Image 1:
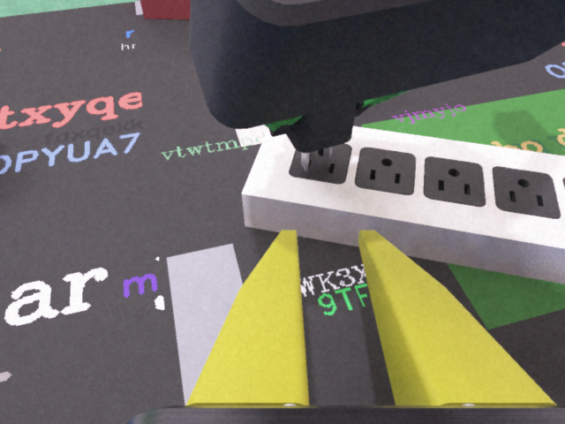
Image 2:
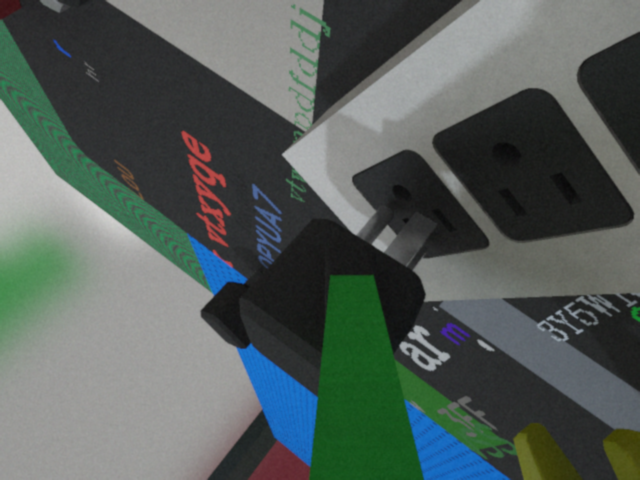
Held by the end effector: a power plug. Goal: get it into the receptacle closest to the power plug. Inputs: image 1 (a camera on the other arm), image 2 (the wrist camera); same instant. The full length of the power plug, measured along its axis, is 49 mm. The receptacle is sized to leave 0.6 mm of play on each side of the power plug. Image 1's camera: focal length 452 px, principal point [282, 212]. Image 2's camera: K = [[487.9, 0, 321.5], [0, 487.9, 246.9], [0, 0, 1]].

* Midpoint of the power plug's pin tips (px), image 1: [311, 158]
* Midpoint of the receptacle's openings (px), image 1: [321, 159]
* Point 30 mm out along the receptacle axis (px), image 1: [324, 113]
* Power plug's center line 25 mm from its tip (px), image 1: [314, 120]
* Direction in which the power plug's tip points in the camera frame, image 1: [0.00, 0.66, 0.75]
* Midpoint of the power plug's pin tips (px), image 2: [406, 221]
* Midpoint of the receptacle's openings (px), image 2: [415, 210]
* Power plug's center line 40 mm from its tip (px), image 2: [316, 335]
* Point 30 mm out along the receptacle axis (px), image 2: [349, 294]
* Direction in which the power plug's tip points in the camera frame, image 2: [0.60, -0.69, 0.40]
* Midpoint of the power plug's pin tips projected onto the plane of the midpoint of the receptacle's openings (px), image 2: [408, 218]
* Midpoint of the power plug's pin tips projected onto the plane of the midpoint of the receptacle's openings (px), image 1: [311, 160]
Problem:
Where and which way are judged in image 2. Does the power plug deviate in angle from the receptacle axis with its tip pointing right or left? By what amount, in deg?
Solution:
0°
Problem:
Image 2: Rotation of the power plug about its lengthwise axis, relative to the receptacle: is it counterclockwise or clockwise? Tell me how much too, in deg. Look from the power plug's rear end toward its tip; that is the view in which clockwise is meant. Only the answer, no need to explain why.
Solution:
Counterclockwise, 34°
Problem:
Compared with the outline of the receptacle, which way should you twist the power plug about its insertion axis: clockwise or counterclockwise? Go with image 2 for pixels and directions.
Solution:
Twist it clockwise.
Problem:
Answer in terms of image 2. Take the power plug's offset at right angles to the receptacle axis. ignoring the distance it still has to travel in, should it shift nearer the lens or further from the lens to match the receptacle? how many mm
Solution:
nearer the lens, 5.1 mm
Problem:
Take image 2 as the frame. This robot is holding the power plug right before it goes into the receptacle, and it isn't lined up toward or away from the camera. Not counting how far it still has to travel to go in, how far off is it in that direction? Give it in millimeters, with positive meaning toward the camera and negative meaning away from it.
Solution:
-5.1 mm
